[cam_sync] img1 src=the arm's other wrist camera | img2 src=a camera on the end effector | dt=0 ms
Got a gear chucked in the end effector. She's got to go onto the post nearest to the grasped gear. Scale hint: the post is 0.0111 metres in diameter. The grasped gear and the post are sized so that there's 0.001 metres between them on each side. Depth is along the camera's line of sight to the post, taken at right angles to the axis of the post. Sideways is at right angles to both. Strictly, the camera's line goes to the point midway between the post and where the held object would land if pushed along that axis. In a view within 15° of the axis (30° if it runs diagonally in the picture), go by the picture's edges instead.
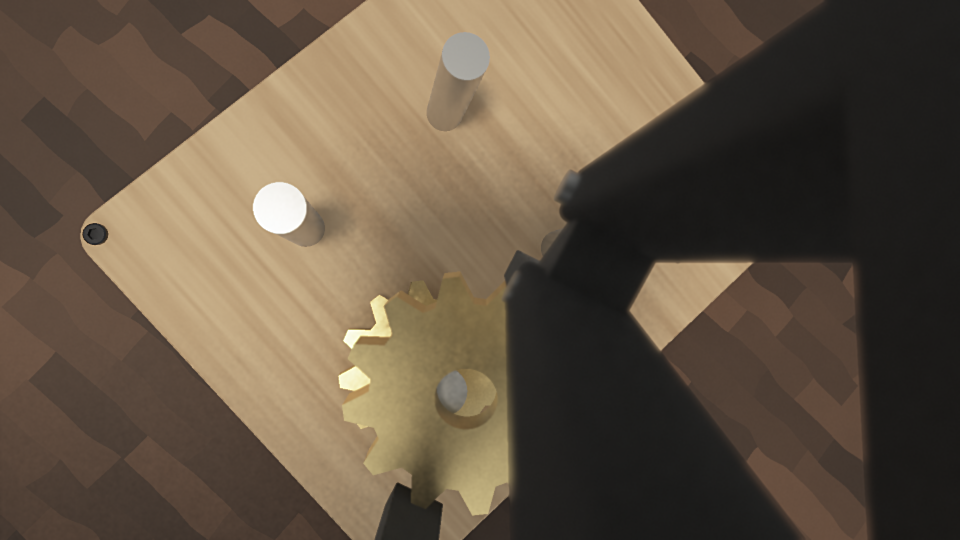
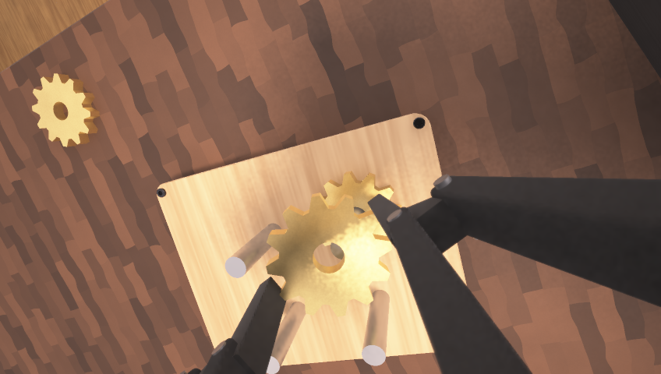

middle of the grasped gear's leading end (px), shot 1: [466, 387]
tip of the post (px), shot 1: [442, 392]
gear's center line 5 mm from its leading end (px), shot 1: [466, 395]
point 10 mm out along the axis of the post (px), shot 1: [447, 399]
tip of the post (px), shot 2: [342, 247]
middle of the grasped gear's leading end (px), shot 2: [328, 251]
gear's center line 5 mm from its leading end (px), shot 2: [328, 256]
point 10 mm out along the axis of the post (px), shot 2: [338, 257]
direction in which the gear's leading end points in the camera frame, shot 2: [0.00, -0.14, 0.99]
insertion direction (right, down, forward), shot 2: [0.21, -0.22, 0.95]
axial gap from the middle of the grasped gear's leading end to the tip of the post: 5.9 mm
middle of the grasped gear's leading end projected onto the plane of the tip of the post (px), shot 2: [331, 246]
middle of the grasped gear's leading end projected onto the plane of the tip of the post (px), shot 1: [463, 383]
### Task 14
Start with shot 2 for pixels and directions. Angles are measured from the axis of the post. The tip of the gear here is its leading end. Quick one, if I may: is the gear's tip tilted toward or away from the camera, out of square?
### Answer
Away
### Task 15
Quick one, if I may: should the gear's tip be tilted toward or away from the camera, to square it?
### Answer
Toward
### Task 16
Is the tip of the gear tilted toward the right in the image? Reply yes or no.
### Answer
no
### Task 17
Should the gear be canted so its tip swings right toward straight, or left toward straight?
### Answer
Right
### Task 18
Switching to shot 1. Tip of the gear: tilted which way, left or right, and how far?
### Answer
9° to the right
